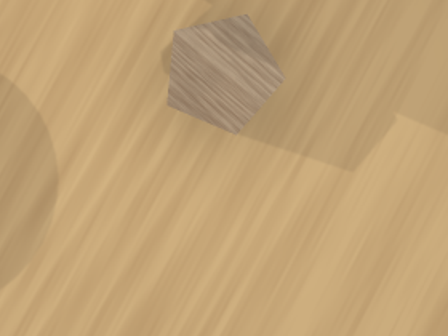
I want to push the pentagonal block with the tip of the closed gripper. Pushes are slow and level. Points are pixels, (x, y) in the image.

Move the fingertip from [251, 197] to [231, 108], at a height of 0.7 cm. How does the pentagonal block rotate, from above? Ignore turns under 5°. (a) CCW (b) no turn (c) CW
b
